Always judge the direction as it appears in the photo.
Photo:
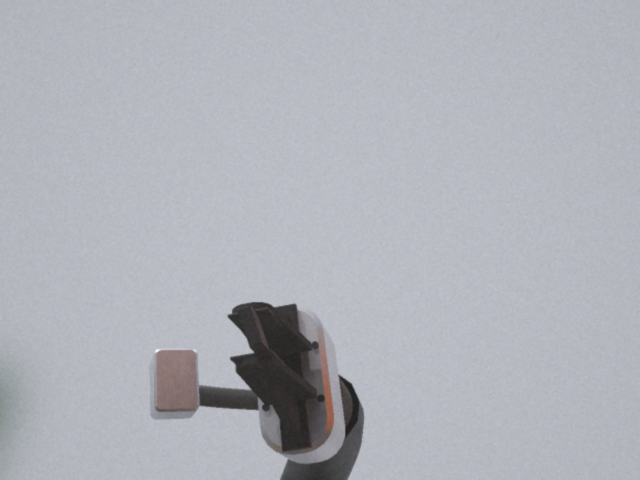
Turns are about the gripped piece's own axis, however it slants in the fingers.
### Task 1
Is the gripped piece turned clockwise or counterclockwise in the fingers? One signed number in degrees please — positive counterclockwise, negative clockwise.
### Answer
13
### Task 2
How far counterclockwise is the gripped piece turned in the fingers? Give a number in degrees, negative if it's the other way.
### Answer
13
